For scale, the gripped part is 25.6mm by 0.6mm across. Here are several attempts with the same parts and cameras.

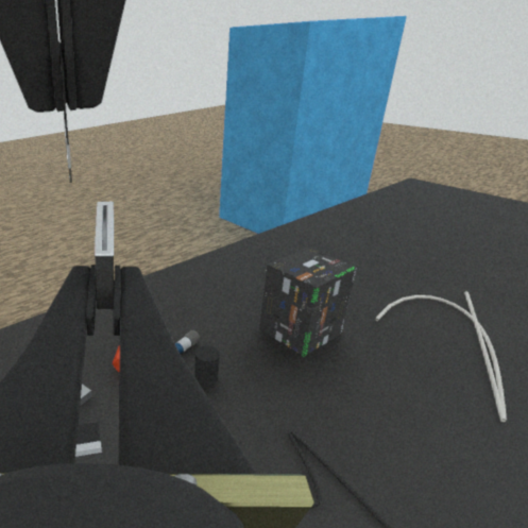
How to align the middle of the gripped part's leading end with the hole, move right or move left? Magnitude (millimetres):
10 mm right
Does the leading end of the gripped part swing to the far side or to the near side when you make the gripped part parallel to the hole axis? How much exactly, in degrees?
3° to the far side
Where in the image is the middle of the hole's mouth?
x=104, y=225
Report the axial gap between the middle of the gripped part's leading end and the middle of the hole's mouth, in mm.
24

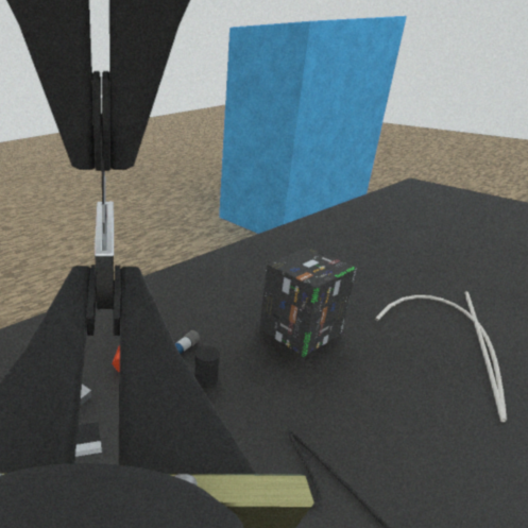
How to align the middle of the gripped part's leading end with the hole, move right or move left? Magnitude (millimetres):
0 mm
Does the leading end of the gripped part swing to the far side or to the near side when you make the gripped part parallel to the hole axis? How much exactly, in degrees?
0°
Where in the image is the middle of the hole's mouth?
x=104, y=225
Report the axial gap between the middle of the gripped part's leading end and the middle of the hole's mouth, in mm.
6

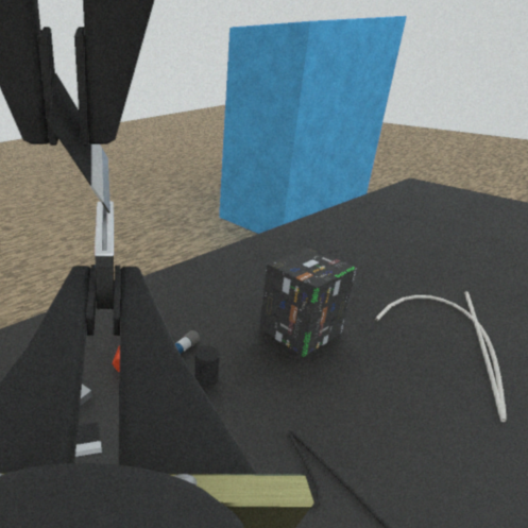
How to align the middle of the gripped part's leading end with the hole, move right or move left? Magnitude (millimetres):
1 mm left
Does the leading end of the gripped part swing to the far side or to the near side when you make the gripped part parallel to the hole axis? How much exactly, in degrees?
8° to the near side
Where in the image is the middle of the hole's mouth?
x=104, y=225
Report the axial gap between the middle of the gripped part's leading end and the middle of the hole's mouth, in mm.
19

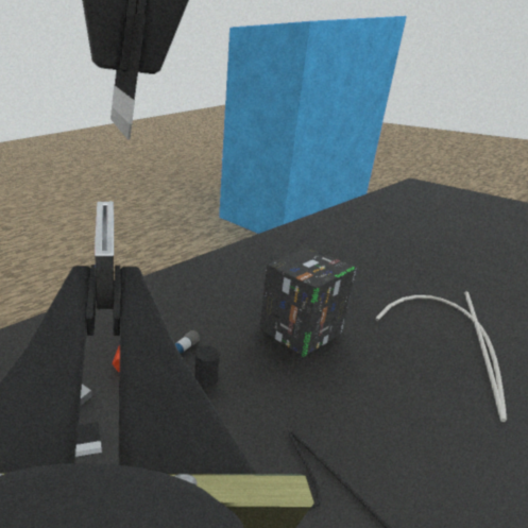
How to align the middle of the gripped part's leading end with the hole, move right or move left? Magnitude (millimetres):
5 mm left
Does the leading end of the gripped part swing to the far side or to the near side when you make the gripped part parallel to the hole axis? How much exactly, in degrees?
10° to the far side
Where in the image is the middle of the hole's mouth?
x=104, y=225
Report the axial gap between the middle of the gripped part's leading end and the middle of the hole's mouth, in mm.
30

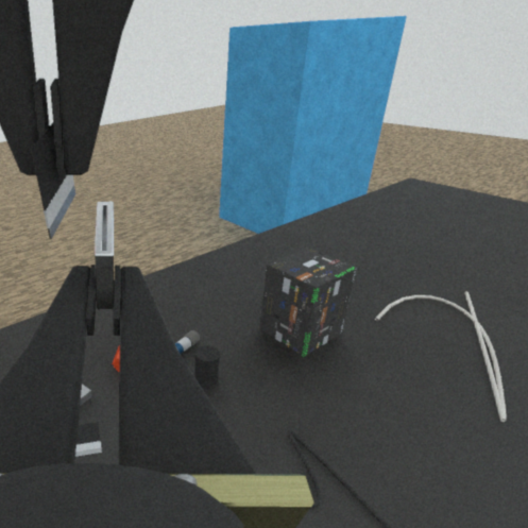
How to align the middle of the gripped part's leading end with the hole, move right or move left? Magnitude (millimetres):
13 mm right
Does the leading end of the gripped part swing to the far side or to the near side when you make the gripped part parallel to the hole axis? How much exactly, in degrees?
1° to the near side
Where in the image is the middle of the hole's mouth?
x=104, y=225
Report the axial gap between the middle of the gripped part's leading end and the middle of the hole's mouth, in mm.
4

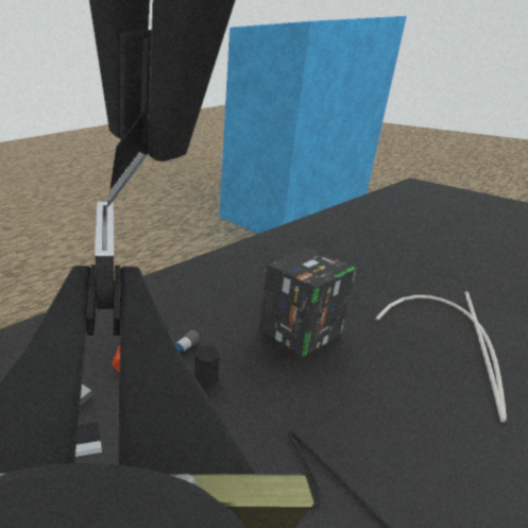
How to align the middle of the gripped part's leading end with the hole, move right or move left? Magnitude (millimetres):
8 mm left
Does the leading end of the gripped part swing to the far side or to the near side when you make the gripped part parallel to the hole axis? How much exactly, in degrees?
32° to the near side
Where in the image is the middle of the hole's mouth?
x=104, y=225
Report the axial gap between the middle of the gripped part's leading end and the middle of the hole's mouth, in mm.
19

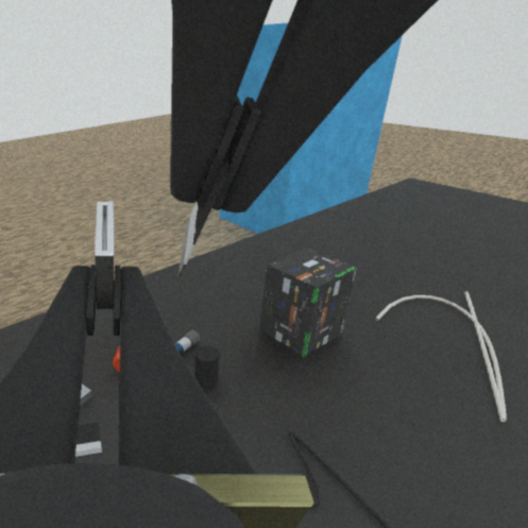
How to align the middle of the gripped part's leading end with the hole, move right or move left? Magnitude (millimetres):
24 mm left
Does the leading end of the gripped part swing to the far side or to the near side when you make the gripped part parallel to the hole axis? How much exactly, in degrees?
2° to the far side
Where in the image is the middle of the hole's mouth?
x=104, y=225
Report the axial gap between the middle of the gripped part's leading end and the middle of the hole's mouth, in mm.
8

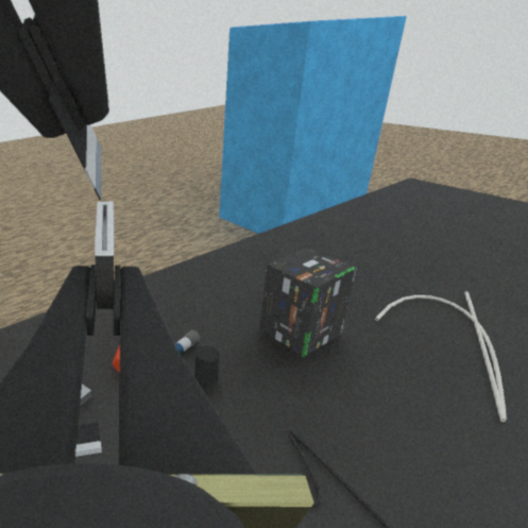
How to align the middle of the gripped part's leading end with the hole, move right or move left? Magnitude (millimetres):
1 mm right
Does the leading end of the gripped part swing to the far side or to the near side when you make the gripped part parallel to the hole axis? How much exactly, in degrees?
7° to the near side
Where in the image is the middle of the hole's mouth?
x=104, y=225
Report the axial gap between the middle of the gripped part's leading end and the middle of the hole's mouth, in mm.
22
